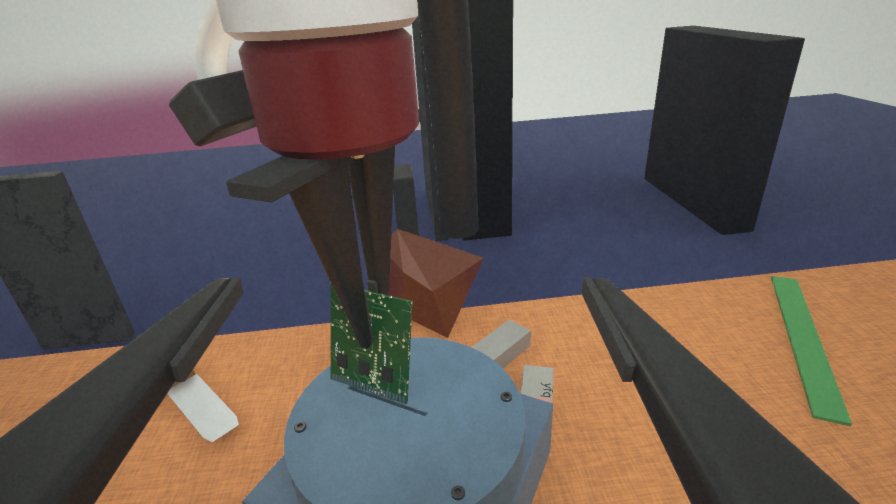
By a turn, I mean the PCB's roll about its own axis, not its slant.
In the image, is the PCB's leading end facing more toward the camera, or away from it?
Away
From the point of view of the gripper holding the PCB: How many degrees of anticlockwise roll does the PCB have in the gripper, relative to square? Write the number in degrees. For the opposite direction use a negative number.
0
